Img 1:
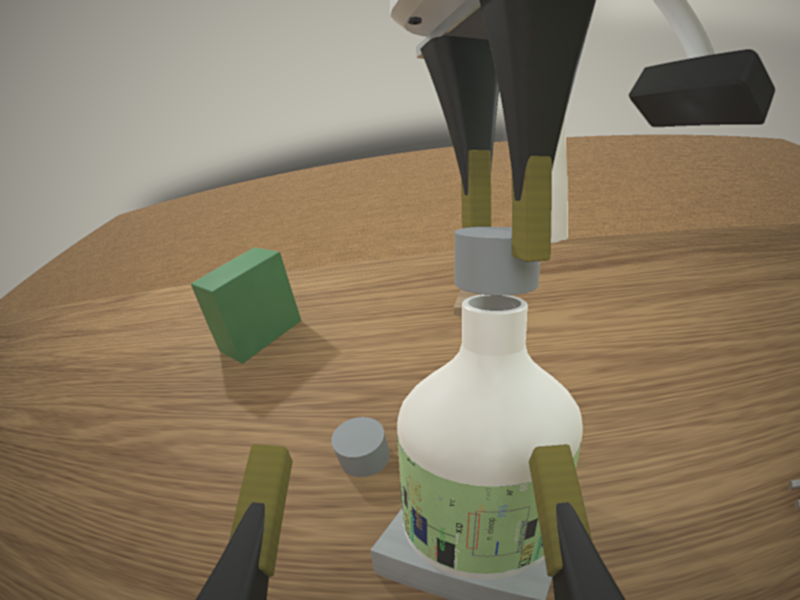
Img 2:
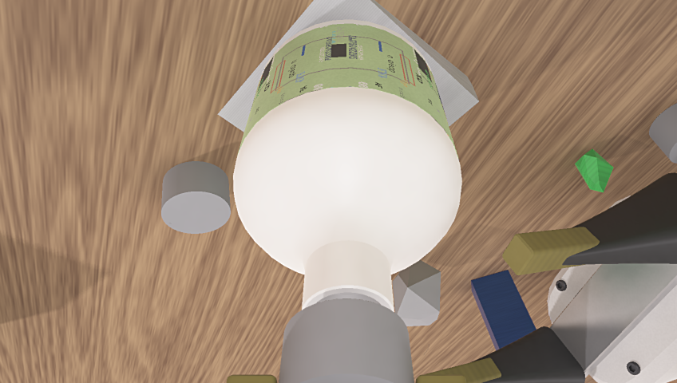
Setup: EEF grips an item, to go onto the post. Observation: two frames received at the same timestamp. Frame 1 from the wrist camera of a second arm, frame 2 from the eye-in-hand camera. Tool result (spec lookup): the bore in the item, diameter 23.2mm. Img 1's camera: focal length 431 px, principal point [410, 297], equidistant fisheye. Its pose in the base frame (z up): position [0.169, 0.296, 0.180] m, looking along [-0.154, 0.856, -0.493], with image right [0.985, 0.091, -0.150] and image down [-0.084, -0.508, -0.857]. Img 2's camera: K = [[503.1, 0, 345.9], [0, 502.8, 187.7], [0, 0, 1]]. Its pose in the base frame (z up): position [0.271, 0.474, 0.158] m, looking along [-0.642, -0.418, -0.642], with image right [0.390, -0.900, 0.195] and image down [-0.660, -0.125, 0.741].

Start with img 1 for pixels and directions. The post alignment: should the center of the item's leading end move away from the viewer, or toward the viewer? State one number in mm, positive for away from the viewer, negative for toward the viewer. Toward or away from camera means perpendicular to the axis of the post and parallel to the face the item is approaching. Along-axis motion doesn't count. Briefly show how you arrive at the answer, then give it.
Img 1: leading end at [496, 284], post at [494, 302]
Img 2: leading end at [346, 337], post at [347, 317]
Let g be the gap along the axis, d the offset away from img 1's camera, and s the offset to the right in img 1
s ≈ 0.5 mm
In img 1 it looks 6.1 mm out along the axis: 0.96 g + 0.29 d = 6.1
In img 2 it looks -0.4 mm across the axis (right is positive): -0.89 d + 0.46 s = -0.4
Solving: g = 6.1 mm, d = 0.7 mm
So: -0.7

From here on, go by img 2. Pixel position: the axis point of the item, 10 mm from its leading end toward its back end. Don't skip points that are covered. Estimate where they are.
[346, 378]

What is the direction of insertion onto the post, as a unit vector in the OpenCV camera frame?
[0.00, -0.63, 0.78]

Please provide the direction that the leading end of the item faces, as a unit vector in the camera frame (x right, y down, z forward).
[0.00, -0.62, 0.78]

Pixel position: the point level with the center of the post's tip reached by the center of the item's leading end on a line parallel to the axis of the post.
[346, 315]

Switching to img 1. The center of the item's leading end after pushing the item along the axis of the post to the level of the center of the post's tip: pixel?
[496, 302]
